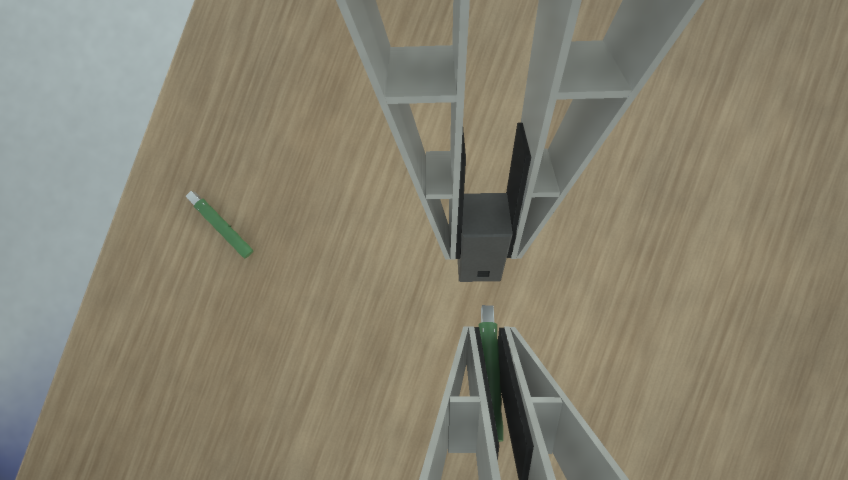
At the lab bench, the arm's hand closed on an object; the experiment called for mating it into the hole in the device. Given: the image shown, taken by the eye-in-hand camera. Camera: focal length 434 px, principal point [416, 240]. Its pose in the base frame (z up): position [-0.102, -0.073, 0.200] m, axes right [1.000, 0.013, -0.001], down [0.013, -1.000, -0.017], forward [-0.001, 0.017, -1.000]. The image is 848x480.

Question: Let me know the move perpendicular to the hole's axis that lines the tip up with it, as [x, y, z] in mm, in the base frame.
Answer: [-0.5, 0.8, 1.2]
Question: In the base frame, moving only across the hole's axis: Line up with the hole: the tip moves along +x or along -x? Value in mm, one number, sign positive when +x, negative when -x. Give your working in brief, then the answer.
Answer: Move right ≈ -0.2 mm, along [0.98, 0.10, 0.15]
Move to the far side ≈ -1.6 mm, along [0.18, -0.54, -0.82]
x: -0.2 × 0.98 + -1.6 × 0.18 = -0.5 mm
Final answer: -0.5
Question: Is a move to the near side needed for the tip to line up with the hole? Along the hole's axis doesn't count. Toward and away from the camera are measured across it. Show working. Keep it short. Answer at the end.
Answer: Tip at [487, 307], hole at [483, 274]
Gap along the axis ≈ 11.3 mm
Pushed straight in, it lands at [484, 276]
Its miss has a component of 2.3 px to the far side
Scale that way ≈ 1.49 px/mm
Offset = 2.3 / 1.49 = 1.5 mm
Final answer: yes
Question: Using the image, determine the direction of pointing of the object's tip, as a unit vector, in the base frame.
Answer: [0.03, 0.85, -0.53]
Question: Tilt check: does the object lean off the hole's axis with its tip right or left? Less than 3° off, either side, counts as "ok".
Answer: ok
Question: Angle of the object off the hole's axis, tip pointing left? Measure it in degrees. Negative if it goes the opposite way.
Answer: -2
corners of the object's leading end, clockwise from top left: [481, 305], [493, 305], [492, 310], [480, 309]
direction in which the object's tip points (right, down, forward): [0.05, -0.84, 0.54]
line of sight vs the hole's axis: 61°
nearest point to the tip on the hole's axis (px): [486, 305]
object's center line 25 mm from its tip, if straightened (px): [494, 388]
